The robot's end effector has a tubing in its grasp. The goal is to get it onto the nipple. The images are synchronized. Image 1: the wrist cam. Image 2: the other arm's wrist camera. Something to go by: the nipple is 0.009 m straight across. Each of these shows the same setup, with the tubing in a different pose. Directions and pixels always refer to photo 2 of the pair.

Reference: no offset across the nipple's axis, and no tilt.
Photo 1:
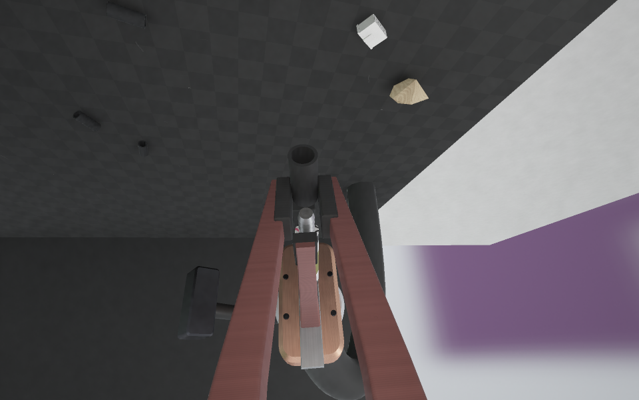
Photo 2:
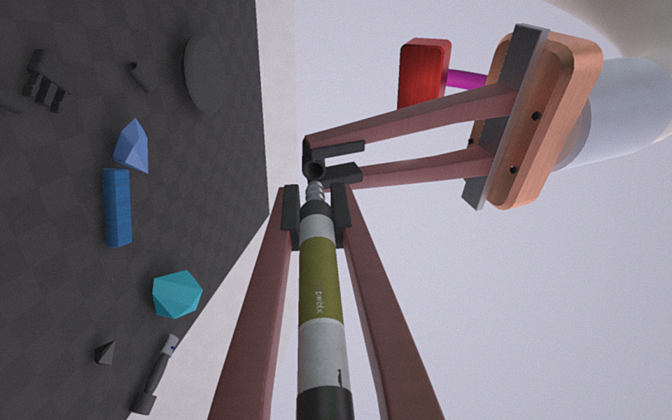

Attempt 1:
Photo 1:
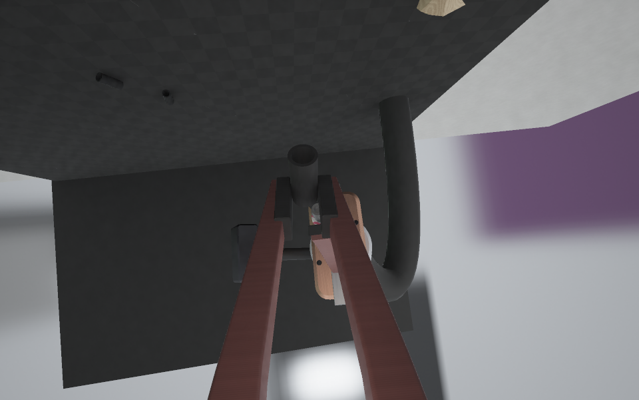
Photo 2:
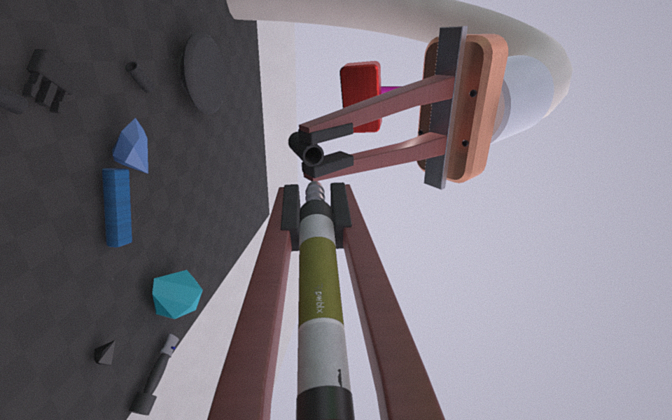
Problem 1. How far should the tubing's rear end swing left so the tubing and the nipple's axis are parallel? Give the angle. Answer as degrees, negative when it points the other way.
-18
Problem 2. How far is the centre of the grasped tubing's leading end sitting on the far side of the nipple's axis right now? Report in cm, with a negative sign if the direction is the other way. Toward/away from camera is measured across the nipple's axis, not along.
-0.2
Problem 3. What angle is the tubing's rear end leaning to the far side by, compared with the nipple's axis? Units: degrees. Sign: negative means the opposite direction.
11
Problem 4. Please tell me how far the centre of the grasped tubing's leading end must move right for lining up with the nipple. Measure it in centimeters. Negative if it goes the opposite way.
0.0
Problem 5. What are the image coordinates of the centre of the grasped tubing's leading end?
[313, 155]
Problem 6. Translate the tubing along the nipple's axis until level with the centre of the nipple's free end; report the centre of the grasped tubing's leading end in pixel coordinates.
[314, 183]
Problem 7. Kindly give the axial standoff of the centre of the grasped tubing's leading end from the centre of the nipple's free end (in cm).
2.5

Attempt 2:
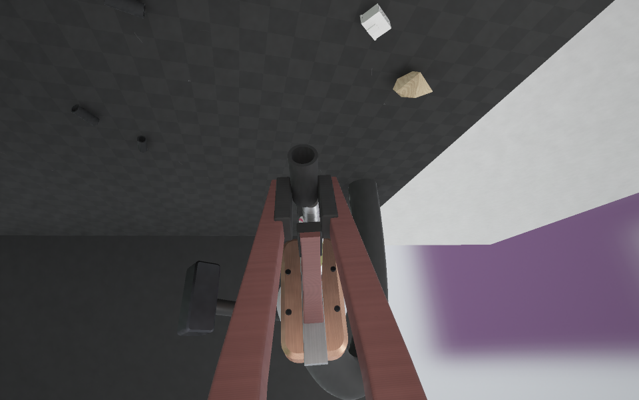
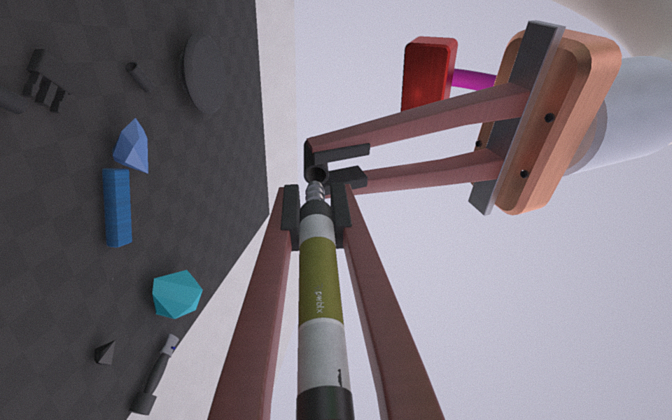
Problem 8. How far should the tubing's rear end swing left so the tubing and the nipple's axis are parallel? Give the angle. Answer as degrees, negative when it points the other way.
0
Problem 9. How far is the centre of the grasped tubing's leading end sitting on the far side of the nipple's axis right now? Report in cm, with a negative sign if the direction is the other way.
-0.3
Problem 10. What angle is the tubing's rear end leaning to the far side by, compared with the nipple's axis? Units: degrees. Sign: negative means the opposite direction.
0
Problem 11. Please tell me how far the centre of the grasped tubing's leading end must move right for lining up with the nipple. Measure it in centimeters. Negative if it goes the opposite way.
-0.1
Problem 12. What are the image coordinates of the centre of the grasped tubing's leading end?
[316, 175]
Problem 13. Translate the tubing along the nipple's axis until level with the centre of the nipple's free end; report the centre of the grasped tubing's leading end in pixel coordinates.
[316, 182]
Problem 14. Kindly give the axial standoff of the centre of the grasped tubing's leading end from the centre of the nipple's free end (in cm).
0.6
